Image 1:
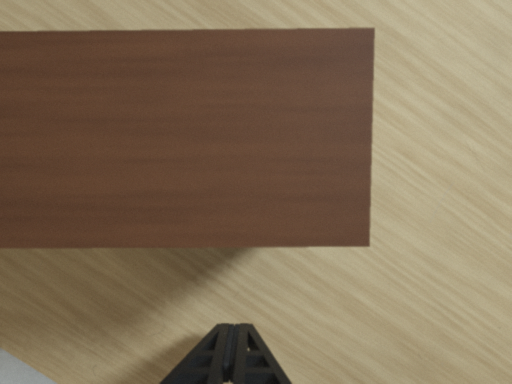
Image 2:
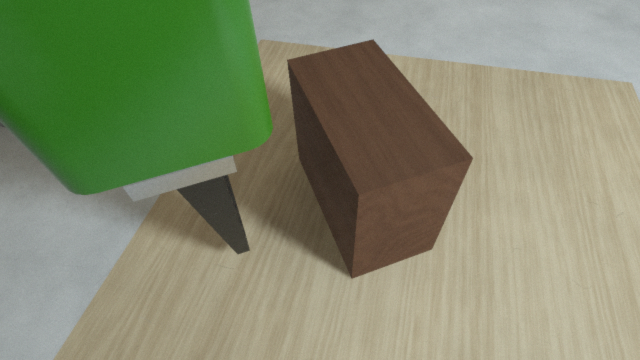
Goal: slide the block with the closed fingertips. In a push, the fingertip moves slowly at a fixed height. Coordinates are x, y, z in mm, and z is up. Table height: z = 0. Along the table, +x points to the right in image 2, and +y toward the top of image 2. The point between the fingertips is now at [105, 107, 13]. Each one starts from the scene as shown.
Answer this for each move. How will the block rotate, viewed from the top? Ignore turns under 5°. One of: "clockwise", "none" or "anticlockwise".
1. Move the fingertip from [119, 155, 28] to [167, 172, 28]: clockwise
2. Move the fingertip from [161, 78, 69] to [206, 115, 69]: anticlockwise
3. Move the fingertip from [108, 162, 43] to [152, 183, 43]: clockwise
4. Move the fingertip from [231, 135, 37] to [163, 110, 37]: clockwise
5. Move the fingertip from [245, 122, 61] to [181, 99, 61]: clockwise
